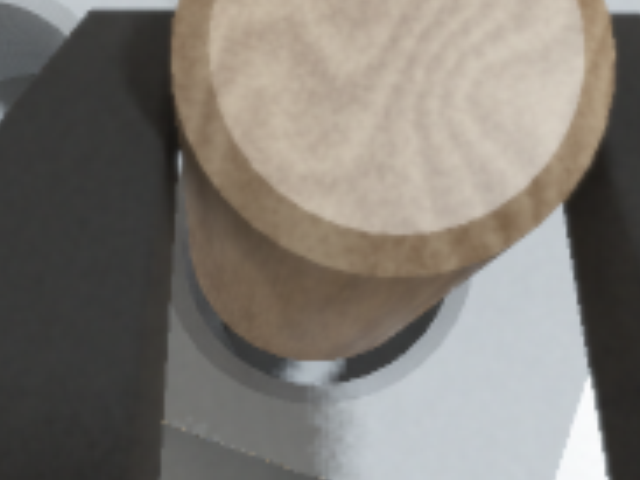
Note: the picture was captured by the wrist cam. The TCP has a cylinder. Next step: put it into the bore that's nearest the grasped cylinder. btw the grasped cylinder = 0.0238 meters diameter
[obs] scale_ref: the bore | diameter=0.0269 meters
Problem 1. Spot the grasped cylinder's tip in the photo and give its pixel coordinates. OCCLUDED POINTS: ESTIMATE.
[315, 236]

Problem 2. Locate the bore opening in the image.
[317, 245]

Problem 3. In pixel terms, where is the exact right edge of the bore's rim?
[454, 244]

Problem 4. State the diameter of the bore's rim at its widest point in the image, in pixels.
274 px

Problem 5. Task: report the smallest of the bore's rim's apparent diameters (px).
270 px

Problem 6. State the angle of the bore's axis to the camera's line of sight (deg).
8.2 deg

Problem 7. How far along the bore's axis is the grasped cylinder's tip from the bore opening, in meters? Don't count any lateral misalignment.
Unclear when looking along the axis: about 0.0000 to 0.0160 m. A side view would help.

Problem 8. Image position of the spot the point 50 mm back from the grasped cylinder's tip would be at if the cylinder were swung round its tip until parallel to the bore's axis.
[281, 135]

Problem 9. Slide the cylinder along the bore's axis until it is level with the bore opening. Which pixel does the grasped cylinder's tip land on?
[318, 245]

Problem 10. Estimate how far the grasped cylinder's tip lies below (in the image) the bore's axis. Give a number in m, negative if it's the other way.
0.0000

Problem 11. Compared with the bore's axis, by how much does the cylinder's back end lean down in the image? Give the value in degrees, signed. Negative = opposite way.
+1.3

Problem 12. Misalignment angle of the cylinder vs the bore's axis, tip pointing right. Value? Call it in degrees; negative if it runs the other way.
-5.6

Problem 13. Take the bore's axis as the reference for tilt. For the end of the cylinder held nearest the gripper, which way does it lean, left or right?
right
